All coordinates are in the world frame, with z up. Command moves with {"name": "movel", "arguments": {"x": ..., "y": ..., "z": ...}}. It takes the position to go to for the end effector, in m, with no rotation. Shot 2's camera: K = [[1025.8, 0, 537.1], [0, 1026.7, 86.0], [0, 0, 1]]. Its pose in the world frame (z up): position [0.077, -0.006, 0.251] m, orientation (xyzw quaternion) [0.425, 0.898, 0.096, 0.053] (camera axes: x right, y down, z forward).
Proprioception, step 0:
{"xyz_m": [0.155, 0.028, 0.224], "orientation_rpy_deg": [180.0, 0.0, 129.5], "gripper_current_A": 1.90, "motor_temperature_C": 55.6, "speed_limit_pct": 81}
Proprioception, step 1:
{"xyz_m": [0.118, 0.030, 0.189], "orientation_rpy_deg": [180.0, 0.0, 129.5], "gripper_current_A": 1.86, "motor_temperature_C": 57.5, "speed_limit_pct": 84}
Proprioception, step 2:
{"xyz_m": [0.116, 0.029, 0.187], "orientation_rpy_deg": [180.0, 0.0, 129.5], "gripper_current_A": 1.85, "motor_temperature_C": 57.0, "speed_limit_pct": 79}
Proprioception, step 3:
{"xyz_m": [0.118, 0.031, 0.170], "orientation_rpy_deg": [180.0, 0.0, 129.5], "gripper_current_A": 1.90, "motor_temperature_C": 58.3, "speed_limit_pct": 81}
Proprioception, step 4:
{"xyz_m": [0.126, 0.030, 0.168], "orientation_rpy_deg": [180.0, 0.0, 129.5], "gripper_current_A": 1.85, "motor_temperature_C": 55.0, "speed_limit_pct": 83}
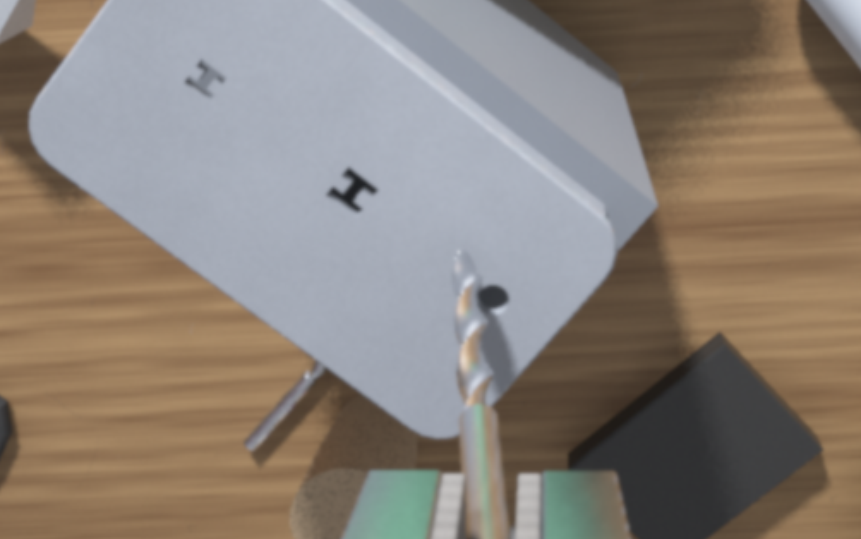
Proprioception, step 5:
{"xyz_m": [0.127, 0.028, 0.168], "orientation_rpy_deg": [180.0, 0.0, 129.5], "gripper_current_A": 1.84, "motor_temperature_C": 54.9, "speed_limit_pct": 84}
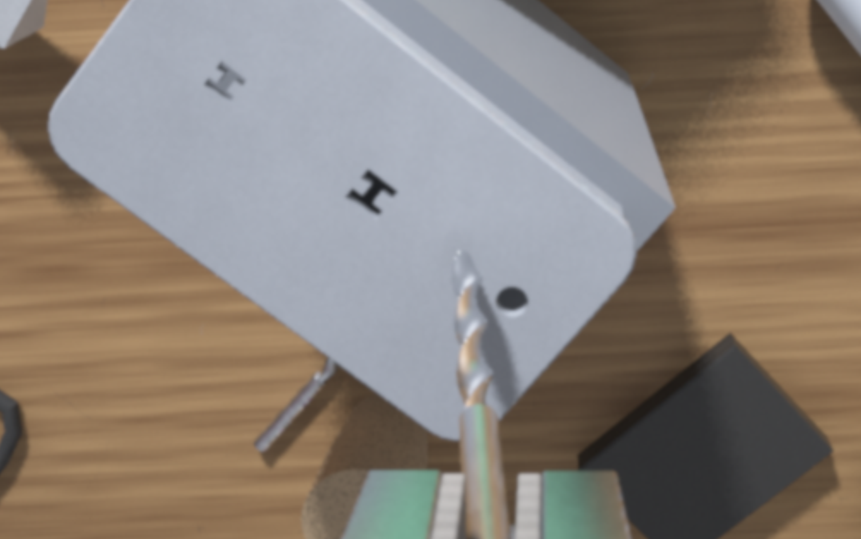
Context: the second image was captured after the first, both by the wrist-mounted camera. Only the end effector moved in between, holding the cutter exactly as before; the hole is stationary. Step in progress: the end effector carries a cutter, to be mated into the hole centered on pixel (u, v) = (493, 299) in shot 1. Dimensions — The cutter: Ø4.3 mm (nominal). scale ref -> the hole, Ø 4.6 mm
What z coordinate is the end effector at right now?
0.168 m
